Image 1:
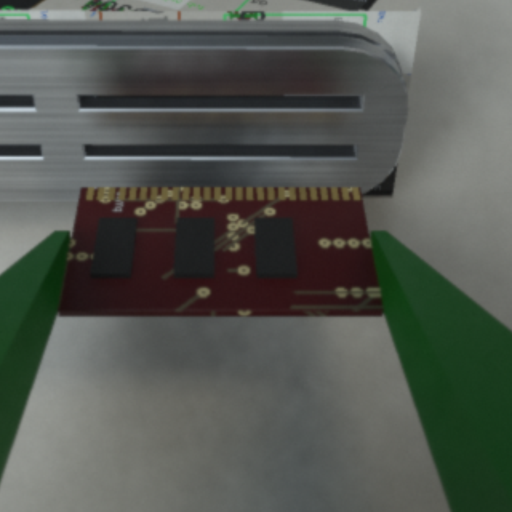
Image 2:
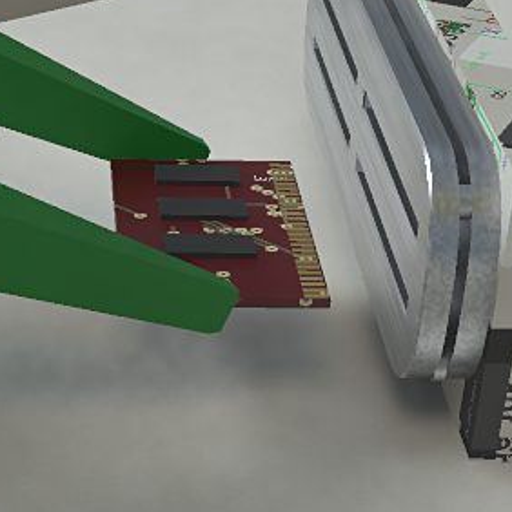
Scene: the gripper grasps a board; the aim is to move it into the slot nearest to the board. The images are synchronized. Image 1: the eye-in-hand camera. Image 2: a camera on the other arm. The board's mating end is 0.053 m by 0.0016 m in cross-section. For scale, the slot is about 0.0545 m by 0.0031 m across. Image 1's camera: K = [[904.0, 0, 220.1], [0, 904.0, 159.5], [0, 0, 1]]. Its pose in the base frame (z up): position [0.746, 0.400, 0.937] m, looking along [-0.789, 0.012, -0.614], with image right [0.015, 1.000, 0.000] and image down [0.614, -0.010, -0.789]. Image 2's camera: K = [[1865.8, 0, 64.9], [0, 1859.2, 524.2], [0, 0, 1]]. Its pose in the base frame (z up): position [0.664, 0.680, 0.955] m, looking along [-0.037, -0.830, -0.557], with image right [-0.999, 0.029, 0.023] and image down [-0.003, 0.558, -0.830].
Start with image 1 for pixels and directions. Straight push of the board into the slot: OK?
Yes. It's lined up and straight, so push it straight in.

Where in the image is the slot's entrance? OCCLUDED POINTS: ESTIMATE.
(220, 152)

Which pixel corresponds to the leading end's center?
(220, 189)

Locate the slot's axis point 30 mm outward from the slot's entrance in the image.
(220, 256)

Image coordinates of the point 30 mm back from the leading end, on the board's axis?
(220, 306)

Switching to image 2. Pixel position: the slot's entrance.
(379, 229)

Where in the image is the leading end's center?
(309, 229)

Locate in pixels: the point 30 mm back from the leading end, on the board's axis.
(125, 227)

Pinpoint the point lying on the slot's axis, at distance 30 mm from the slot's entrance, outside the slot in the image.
(196, 226)

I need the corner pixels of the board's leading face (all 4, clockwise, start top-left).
(291, 162), (330, 297), (329, 306), (291, 171)

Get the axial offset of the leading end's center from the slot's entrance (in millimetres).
11 mm

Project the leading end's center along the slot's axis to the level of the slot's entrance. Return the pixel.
(379, 231)

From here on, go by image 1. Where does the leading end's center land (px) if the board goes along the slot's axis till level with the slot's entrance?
(220, 153)
